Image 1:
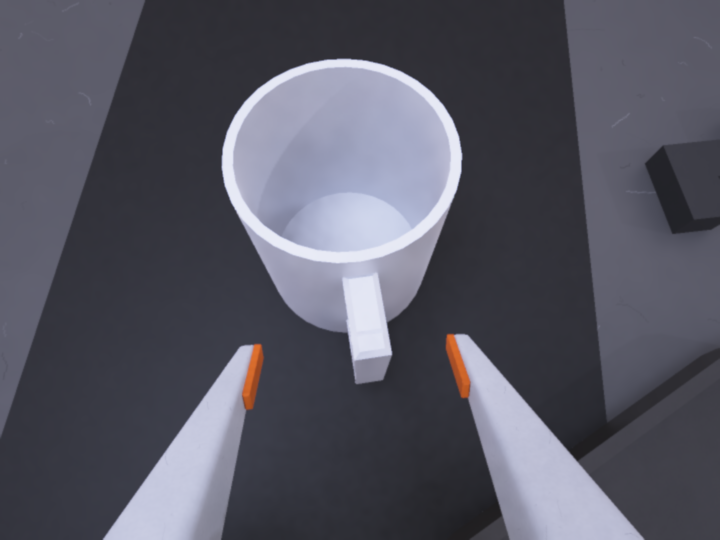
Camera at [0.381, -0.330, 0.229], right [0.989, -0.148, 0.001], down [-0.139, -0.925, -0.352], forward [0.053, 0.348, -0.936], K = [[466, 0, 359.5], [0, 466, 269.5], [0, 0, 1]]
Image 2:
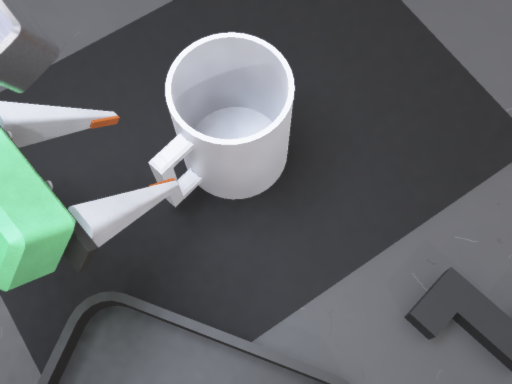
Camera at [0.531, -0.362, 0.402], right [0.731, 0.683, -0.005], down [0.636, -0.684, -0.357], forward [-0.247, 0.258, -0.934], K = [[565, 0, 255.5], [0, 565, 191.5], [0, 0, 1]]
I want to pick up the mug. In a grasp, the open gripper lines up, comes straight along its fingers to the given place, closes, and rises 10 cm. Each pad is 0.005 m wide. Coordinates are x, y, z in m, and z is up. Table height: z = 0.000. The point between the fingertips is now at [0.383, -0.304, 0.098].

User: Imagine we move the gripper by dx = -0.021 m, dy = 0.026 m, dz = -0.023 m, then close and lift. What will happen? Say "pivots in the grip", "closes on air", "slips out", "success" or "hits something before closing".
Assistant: hits something before closing
